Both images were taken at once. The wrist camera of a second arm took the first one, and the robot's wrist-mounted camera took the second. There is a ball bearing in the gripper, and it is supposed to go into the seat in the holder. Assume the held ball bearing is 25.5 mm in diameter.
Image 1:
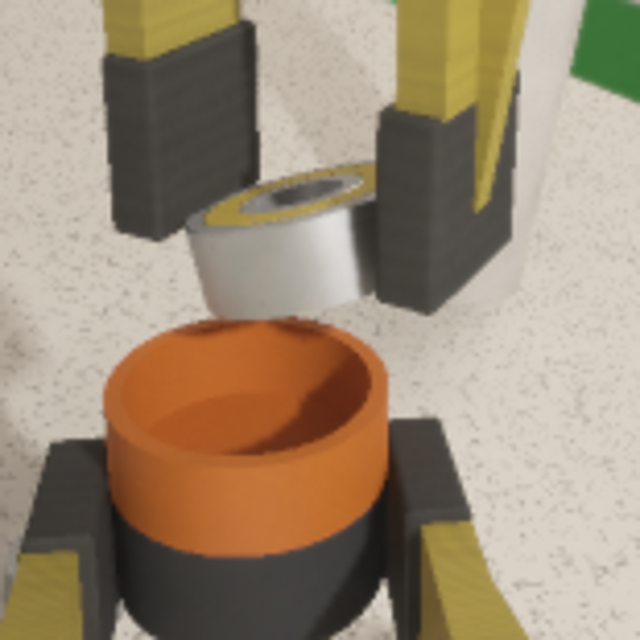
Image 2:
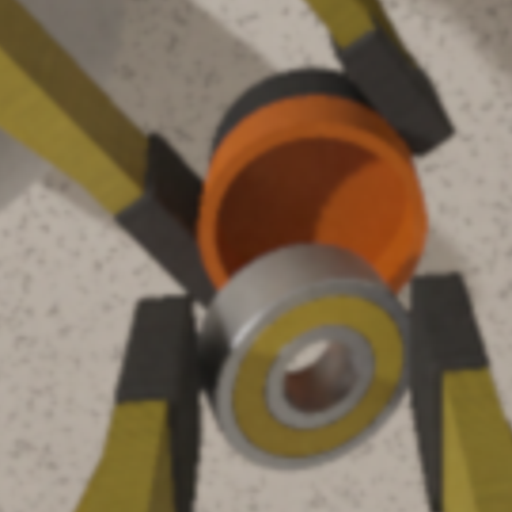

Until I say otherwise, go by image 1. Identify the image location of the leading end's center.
(321, 275)

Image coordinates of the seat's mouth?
(248, 382)

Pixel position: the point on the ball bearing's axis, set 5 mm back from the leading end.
(310, 232)

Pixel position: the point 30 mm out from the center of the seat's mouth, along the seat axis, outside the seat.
(240, 119)

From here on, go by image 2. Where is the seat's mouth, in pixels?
(315, 229)

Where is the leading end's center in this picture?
(295, 336)

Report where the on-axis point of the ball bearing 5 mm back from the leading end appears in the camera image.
(308, 357)

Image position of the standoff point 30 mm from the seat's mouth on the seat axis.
(323, 352)

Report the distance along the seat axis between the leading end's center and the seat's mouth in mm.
9.1 mm

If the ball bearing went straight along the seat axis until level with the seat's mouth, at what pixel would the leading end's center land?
(294, 300)

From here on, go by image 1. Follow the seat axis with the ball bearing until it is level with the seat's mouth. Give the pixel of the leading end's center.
(321, 347)

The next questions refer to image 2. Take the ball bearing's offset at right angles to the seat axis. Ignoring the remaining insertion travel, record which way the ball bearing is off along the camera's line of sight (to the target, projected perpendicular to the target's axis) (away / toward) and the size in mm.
Away, 10.0 mm

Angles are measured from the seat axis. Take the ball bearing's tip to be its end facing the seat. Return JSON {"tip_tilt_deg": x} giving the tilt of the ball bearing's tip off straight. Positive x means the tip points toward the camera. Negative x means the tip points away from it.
{"tip_tilt_deg": 3}

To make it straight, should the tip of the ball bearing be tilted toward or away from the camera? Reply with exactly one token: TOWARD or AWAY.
AWAY
